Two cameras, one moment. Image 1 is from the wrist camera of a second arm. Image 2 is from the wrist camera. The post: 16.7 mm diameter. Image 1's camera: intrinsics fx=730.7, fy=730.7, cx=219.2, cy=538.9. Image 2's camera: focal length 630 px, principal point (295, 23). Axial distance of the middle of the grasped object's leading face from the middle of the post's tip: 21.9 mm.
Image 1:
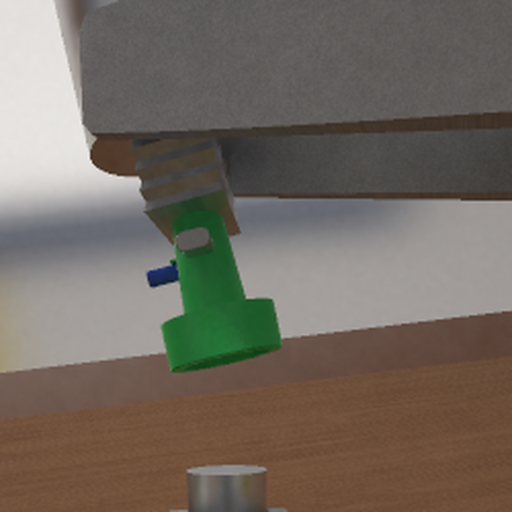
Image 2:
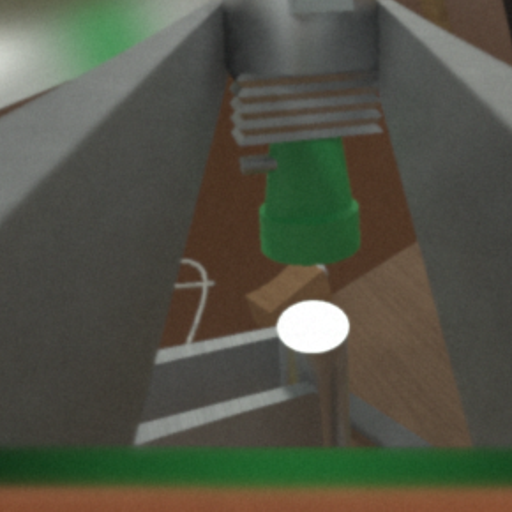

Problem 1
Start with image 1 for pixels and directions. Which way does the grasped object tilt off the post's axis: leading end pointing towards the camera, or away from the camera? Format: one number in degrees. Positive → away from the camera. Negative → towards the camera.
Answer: -4
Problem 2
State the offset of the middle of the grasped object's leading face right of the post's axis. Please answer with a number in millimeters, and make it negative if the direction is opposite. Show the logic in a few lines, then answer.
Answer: Leading end at (226, 360), post at (226, 469)
Gap along the axis ≈ 21.9 mm
Pushed straight on, it lands at (228, 469)
Its miss has a component of 2.2 px right
Scale that way ≈ 4.87 px/mm
Offset = 2.2 / 4.87 = 0.5 mm
=> 0.5
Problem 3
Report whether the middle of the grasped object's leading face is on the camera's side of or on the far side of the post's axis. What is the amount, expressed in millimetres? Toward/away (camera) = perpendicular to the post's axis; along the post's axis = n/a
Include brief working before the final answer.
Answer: Image 1: leading end at (226, 360), post at (226, 469)
Image 2: leading end at (310, 245), post at (312, 325)
Let g be the gap along the axis, d the offset away from image 1's camera, and s the offset to the right in image 1
s ≈ 0.5 mm
In image 1 it looks 21.7 mm out along the axis: 0.99 g + 0.12 d = 21.7
In image 2 it looks 0.3 mm across the axis (right is positive): 0.94 d + 0.33 s = 0.3
Solving: g = 21.9 mm, d = 0.1 mm
=> 0.1 mm to the far side
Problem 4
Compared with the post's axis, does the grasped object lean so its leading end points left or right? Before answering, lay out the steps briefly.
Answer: Leading end at (226, 360)
30 mm back along its center line: (193, 204)
If it were straight, that would be at (223, 197)
The difference has a component of 30.2 px left
At about 5.22 px/mm, that's 30.2 / 5.22 = 5.8 mm
Its back end leans asin(5.8 / 30) = 11° that way, so its leading end points right
=> right
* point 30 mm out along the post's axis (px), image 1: (223, 317)
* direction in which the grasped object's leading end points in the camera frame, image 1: [0.21, 0.97, 0.15]
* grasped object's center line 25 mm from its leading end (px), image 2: (305, 138)
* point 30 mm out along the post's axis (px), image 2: (308, 213)
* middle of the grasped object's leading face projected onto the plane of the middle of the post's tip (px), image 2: (313, 326)
